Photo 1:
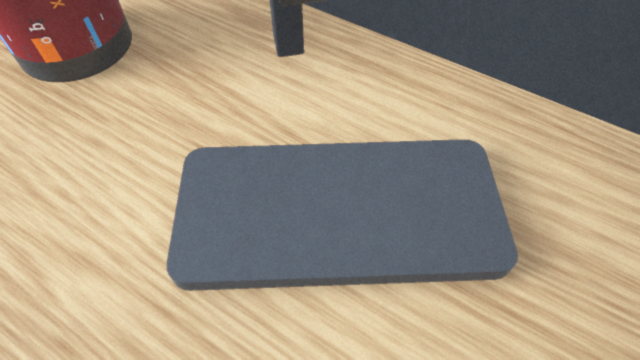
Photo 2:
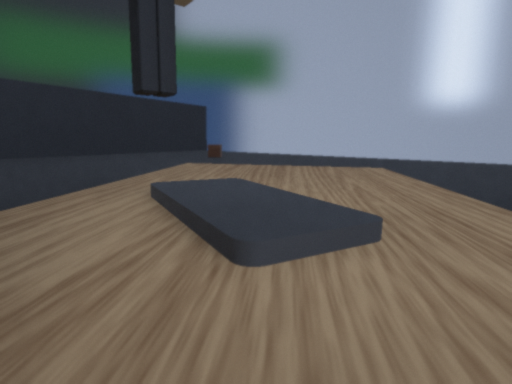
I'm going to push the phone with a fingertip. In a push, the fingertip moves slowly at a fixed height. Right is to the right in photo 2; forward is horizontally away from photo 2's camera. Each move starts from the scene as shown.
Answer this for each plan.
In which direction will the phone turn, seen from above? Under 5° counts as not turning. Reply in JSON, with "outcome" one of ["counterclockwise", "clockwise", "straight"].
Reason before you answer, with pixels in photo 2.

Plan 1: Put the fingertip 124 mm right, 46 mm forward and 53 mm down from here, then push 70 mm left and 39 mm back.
Center of mass: (238, 203)
Path: (396, 204) to (280, 219)
Looking along the push, its line passes 40 mm left of the center of mass.
Pushing on the left turns it clockwise.
Answer: {"outcome": "clockwise"}

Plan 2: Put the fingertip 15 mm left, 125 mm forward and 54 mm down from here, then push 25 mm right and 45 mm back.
Center of mass: (238, 203)
Path: (186, 181) to (209, 191)
The line of the push goes through the center of mass.
That leaves almost no lever to turn it.
Answer: {"outcome": "straight"}

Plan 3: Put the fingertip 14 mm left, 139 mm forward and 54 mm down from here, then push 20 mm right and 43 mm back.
Center of mass: (238, 203)
Path: (191, 179) to (207, 187)
Looking along the push, its line passes 1 mm right of the center of mass.
That leaves almost no lever to turn it.
Answer: {"outcome": "straight"}

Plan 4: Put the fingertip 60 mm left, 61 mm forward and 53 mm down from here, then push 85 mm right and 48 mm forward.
Center of mass: (238, 203)
Path: (92, 194) to (233, 185)
Looking along the push, its line passes 63 mm left of the center of mass.
Pushing on the left turns it clockwise.
Answer: {"outcome": "clockwise"}

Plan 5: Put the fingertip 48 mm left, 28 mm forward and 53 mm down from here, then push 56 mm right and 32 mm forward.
Center of mass: (238, 203)
Path: (84, 205) to (202, 196)
Looking along the push, its line passes 28 mm left of the center of mass.
Pushing on the left turns it clockwise.
Answer: {"outcome": "clockwise"}

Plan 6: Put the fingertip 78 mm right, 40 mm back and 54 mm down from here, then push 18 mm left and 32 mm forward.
Center of mass: (238, 203)
Path: (370, 259) to (299, 229)
The line of the push goes through the center of mass.
That leaves almost no lever to turn it.
Answer: {"outcome": "straight"}

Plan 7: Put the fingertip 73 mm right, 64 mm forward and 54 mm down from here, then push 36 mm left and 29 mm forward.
Center of mass: (238, 203)
Path: (304, 197) to (249, 188)
Looking along the push, its line passes 43 mm right of the center of mass.
Pushing on the right turns it counterclockwise.
Answer: {"outcome": "counterclockwise"}

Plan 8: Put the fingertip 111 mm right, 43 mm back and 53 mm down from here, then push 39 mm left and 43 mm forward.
Center of mass: (238, 203)
Path: (479, 264) to (324, 224)
Looking along the push, its line passes 2 mm right of the center of mass.
That leaves almost no lever to turn it.
Answer: {"outcome": "straight"}
